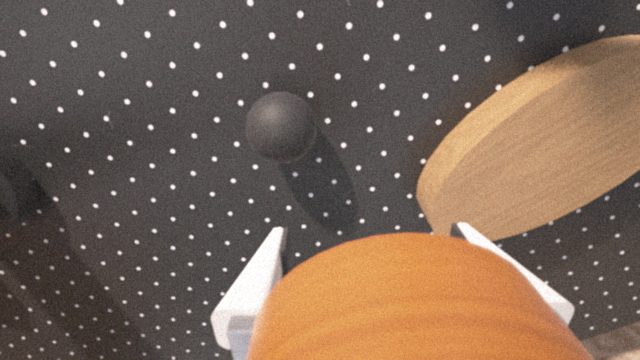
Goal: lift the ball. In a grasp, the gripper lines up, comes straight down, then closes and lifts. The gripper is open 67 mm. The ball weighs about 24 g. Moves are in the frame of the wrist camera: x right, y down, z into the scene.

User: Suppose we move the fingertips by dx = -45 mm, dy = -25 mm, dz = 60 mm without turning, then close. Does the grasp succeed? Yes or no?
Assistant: No

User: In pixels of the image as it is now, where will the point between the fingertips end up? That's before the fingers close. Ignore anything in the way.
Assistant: (281, 177)

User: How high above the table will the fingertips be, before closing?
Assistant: 33 mm

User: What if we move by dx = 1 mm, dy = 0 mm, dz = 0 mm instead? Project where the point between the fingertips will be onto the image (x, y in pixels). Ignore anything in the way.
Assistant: (372, 237)

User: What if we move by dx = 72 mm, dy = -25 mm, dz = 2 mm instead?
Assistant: (536, 177)

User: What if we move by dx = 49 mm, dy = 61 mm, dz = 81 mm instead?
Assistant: (421, 304)

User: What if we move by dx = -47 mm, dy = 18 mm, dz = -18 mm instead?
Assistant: (247, 295)

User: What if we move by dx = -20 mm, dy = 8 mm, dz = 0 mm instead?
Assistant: (322, 255)

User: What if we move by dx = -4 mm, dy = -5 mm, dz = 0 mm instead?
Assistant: (359, 226)

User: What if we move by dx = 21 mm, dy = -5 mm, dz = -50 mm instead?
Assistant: (479, 251)

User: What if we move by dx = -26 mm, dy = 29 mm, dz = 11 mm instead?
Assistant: (308, 295)
